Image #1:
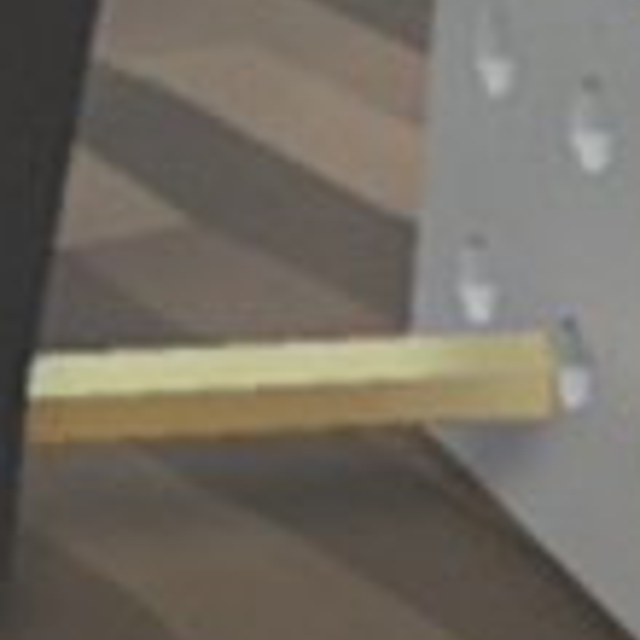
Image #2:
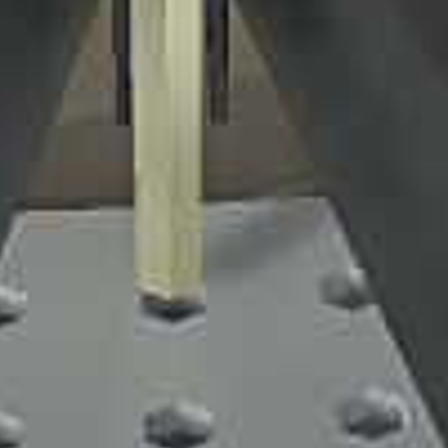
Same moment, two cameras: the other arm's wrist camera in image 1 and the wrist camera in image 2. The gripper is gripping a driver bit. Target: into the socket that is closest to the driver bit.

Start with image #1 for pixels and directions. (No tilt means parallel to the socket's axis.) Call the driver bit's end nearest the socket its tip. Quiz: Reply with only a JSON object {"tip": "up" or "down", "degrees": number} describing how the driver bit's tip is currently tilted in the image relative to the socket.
{"tip": "down", "degrees": 2}
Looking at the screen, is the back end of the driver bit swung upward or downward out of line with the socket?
upward
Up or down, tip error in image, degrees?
Down 2°
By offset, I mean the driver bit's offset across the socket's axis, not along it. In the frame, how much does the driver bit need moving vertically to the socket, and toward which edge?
0.7 mm, toward the top edge
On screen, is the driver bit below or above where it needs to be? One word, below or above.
below
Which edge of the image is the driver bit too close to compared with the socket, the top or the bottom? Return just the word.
bottom
